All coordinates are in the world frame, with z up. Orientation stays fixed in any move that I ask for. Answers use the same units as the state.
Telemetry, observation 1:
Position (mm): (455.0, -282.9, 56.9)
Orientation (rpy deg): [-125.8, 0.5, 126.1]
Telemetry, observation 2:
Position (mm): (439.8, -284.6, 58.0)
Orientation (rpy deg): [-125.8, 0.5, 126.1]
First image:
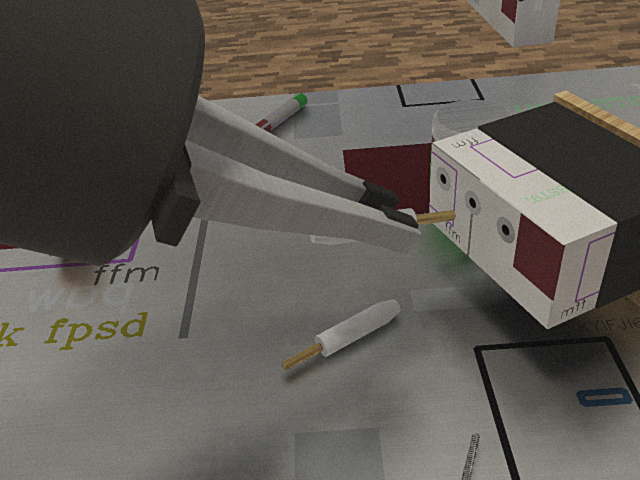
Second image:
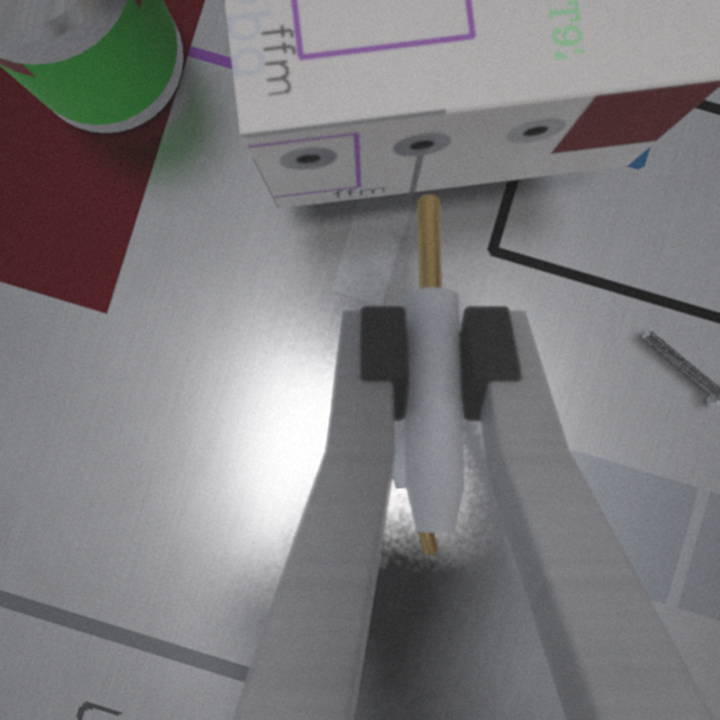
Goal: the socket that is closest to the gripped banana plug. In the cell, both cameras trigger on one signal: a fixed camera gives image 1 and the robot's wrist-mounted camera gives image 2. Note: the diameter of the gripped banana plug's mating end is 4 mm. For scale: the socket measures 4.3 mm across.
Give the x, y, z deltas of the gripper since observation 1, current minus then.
(-15.2, -1.7, 1.1)
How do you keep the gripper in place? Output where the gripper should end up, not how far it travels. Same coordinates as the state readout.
(439.8, -284.6, 58.0)
